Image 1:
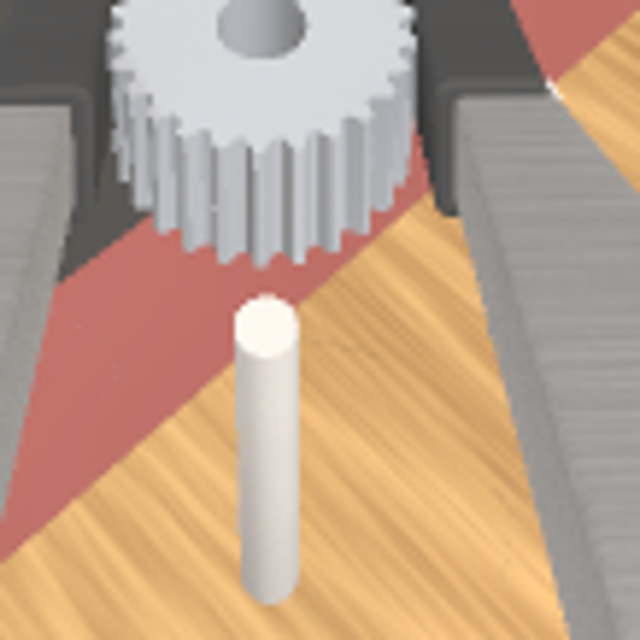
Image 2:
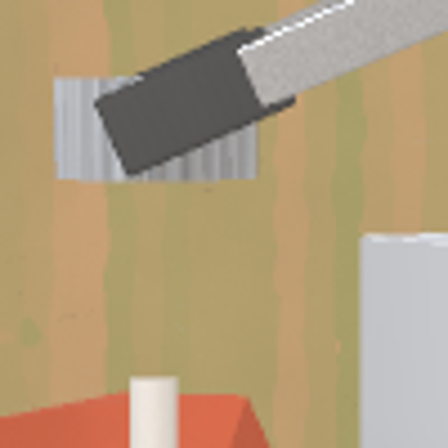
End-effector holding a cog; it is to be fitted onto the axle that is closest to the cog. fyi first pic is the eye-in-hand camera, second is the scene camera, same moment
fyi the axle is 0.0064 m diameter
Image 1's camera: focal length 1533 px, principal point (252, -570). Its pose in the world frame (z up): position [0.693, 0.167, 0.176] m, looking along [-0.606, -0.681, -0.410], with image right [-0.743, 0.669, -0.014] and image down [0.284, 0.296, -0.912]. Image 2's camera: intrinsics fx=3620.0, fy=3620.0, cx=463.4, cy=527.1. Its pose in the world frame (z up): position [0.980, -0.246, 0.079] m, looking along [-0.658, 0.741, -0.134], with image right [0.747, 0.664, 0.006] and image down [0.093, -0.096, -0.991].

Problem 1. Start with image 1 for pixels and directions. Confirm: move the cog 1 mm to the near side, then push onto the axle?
Not yet. That move goes the wrong way. Shift the cog 1 mm to the far side. Then slide it straight on.
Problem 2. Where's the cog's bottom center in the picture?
(263, 134)
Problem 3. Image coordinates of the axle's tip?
(265, 326)
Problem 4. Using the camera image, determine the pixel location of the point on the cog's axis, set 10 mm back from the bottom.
(262, 52)
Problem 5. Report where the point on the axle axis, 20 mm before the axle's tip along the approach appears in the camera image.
(263, 183)
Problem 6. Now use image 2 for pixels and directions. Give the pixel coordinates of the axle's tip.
(152, 379)
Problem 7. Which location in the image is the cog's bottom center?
(156, 177)
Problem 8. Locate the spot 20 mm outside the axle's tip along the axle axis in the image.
(151, 231)
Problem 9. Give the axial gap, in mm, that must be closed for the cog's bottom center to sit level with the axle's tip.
27 mm
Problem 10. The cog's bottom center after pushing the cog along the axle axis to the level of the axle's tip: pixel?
(157, 379)
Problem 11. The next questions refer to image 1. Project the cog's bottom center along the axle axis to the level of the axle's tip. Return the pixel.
(266, 333)
